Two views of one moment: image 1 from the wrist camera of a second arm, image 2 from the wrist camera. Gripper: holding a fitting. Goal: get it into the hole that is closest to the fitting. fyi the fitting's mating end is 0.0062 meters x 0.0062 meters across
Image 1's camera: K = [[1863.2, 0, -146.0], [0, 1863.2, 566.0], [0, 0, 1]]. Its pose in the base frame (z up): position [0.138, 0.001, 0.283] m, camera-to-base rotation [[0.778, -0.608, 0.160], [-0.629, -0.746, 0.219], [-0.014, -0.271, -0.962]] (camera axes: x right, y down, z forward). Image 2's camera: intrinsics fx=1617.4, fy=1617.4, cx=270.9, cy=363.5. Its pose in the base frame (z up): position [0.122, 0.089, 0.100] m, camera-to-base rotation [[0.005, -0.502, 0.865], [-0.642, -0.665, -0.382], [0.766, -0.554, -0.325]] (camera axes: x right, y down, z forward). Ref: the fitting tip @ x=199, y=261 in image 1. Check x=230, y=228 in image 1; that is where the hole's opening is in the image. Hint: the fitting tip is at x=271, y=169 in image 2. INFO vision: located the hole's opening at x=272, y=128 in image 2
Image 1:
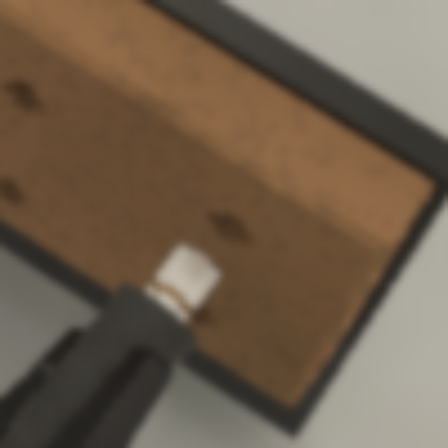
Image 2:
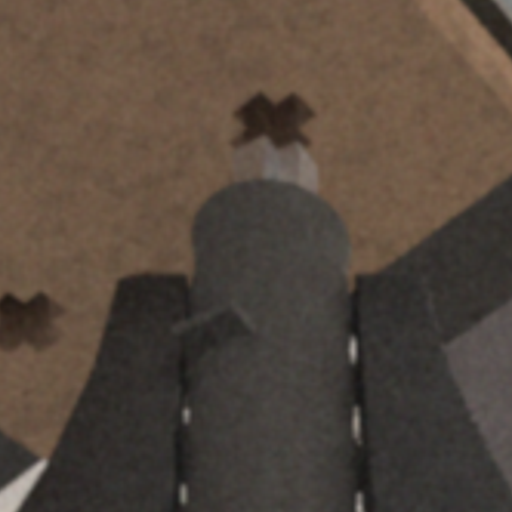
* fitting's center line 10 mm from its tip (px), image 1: x=150, y=323
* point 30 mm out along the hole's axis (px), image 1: x=94, y=411
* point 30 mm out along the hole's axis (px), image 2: x=348, y=391
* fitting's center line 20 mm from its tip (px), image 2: x=271, y=363
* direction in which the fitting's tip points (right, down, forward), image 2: [0.00, -0.71, 0.70]
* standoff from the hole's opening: 5.6 mm
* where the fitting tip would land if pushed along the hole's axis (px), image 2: x=259, y=127
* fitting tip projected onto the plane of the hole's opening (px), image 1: x=224, y=227

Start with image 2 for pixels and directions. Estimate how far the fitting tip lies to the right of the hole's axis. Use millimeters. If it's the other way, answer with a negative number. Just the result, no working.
-0.9

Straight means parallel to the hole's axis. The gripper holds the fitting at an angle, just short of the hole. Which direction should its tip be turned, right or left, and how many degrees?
Left, 10 degrees

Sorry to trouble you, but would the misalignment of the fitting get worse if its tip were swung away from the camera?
No

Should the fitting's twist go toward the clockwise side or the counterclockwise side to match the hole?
counterclockwise

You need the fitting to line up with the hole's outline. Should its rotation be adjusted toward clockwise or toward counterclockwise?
It should be adjusted toward counterclockwise.

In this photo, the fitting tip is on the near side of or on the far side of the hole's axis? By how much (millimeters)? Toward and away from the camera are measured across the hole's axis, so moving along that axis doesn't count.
near side, 0.4 mm

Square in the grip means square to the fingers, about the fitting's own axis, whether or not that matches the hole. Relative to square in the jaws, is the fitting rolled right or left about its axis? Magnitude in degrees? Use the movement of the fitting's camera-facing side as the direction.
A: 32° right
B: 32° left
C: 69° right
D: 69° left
B

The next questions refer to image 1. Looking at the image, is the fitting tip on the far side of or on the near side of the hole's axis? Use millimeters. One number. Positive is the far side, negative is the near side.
0.7

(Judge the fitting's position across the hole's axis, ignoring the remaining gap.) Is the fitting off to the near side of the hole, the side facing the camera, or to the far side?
far
